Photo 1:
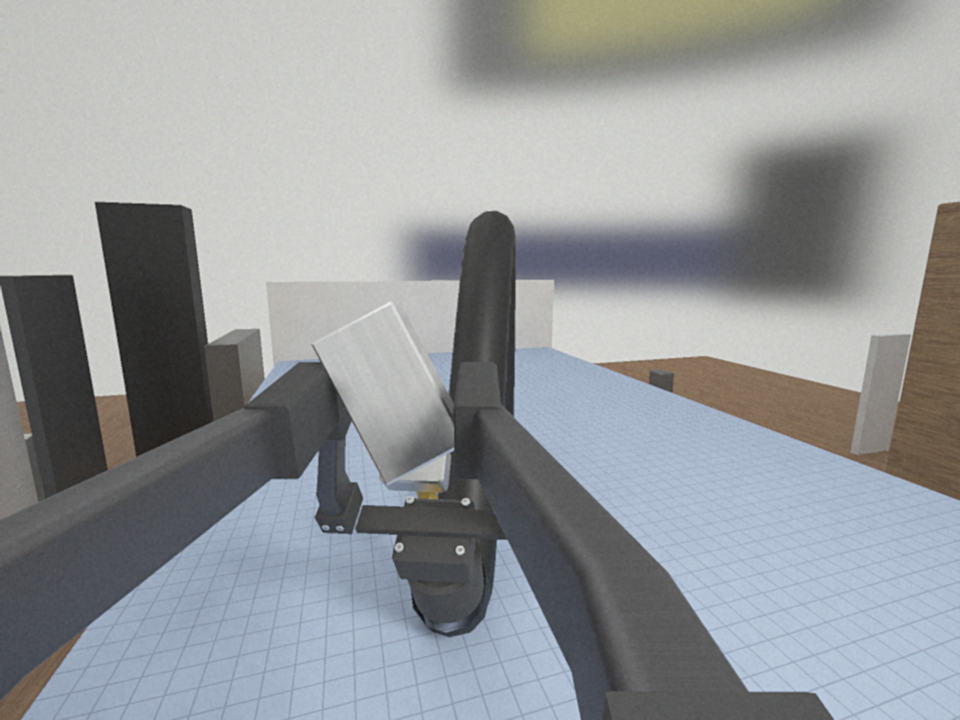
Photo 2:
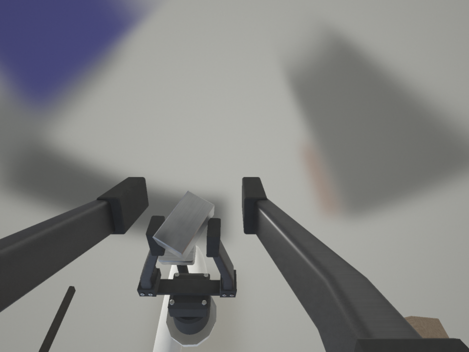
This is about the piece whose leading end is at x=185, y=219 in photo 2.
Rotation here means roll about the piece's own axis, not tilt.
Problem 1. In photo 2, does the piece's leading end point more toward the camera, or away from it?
Toward

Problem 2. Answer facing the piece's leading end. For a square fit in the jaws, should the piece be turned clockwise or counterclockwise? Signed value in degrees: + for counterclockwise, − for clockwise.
28

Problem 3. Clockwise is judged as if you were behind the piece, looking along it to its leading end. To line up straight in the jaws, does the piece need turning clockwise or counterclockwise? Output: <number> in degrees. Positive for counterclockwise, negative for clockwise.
-28
